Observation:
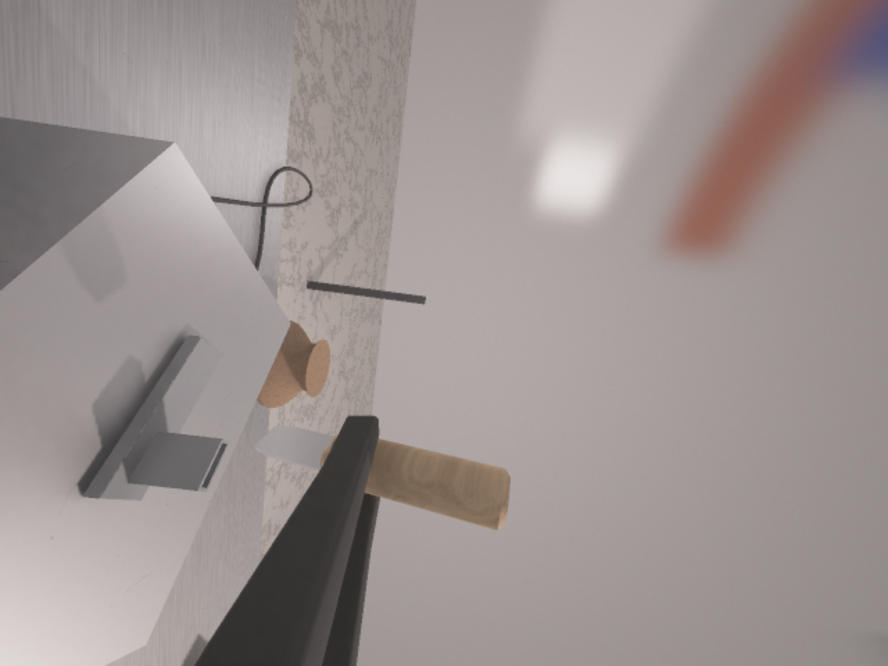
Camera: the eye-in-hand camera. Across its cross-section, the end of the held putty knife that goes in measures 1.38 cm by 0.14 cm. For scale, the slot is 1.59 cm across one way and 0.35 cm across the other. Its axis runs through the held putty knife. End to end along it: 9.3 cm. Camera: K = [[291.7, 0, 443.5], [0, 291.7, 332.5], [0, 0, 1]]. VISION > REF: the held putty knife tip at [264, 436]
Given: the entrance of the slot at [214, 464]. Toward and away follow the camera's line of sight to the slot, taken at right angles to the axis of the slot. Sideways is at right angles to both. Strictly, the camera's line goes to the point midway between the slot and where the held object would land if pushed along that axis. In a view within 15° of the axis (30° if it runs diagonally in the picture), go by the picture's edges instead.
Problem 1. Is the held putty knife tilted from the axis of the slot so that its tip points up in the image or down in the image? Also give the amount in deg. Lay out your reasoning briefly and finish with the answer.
Tip at [264, 436]
50 mm back along its center line: [382, 467]
If it were straight, that would be at [392, 451]
The difference has a component of 17.6 px down in the image
At about 2.96 px/mm, that's 17.6 / 2.96 = 5.9 mm
Its back end leans asin(5.9 / 50) = 7° that way, so its tip points up in the image
Final answer: 7° up
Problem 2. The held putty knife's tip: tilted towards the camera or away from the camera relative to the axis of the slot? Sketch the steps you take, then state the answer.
If it were straight, the held putty knife would be seen about 64° from end-on
It's seen about 51° from end-on
Its back end leans 64 - 51 = 13° towards the camera, so its tip points away from the camera
Final answer: Away
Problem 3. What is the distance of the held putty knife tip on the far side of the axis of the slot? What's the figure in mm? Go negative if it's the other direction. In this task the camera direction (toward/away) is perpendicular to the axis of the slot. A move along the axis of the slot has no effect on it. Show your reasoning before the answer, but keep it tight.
Tip at [264, 436], slot at [214, 464]
Gap along the axis ≈ 17.5 mm
Pushed straight in, it lands at [219, 431]
Its miss has a component of 9.3 px towards the camera
Scale that way ≈ 1.61 px/mm
Offset = 9.3 / 1.61 = 5.8 mm
Final answer: -5.8
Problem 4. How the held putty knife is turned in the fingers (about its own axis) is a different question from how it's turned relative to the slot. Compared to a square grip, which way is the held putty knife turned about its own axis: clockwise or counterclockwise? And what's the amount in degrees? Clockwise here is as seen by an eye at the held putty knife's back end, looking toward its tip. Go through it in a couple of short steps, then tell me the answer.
Across its tip, its midline runs from [253, 447] to [274, 426]
Square in the fingers, that would run from [253, 445] to [275, 427]
So it's rolled about 7° counterclockwise
Final answer: 7° counterclockwise
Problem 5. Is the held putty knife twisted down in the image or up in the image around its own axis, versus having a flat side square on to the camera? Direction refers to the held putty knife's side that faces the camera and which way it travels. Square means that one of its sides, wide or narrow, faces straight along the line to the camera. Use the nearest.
Up
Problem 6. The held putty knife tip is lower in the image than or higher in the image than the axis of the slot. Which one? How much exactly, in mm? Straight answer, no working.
11.8 mm higher
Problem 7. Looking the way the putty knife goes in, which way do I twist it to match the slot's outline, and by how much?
Counterclockwise, 28°
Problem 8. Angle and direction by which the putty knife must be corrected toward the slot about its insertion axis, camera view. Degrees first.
28° counterclockwise
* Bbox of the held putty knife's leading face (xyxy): [253, 426, 274, 447]
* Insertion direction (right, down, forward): [-0.99, -0.13, -0.03]
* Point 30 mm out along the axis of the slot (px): [292, 473]
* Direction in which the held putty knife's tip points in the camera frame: [-0.96, -0.13, 0.23]
